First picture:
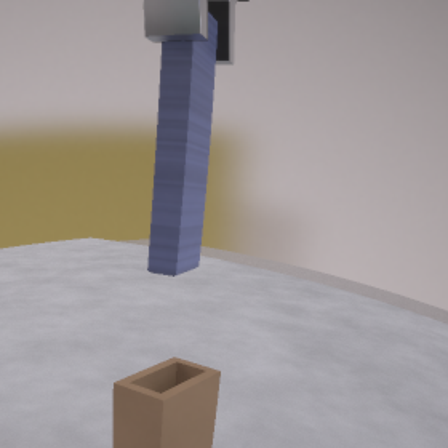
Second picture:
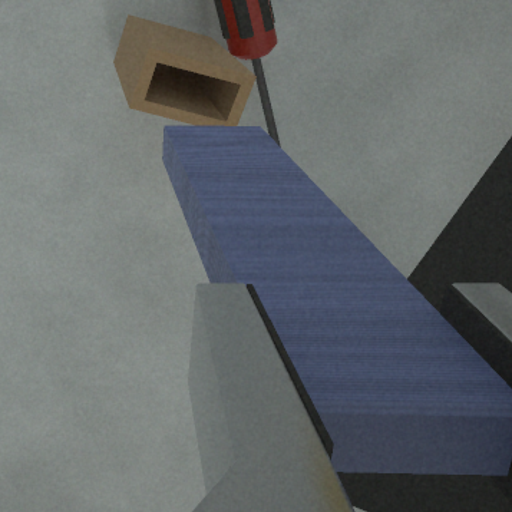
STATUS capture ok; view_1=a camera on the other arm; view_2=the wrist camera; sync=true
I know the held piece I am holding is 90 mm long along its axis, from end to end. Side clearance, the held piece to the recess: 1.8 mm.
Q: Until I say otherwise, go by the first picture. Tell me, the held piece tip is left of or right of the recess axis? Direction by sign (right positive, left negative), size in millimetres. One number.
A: 0
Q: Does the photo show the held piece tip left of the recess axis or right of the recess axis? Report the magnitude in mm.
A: 0 mm
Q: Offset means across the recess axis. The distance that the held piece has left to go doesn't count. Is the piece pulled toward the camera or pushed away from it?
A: pushed
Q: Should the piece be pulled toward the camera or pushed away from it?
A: pulled
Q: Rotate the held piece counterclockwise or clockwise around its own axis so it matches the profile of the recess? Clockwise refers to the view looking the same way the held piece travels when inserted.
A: Clockwise
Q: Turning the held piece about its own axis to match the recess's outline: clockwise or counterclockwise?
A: Clockwise
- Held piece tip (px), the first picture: x=174, y=270
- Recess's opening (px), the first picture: x=169, y=376
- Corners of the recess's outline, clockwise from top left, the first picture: x=129, y=382, x=177, y=361, x=206, y=371, x=160, y=393
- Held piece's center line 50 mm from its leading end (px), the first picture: x=186, y=121
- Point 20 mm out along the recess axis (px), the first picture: x=172, y=321
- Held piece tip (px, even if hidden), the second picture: x=209, y=141
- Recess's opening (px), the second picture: x=192, y=92
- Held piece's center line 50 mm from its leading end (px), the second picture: x=276, y=244
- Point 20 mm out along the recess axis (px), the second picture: x=207, y=114
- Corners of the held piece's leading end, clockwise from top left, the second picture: x=166, y=127, x=255, y=128, x=252, y=156, x=165, y=155
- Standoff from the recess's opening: 37 mm
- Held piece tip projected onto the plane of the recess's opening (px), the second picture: x=181, y=96
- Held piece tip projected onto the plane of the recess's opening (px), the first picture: x=169, y=372
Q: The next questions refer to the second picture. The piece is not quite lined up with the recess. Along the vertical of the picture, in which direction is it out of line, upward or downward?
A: Downward
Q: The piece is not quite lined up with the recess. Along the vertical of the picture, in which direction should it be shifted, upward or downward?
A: Upward
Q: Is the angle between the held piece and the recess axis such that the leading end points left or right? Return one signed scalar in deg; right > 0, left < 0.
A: 1
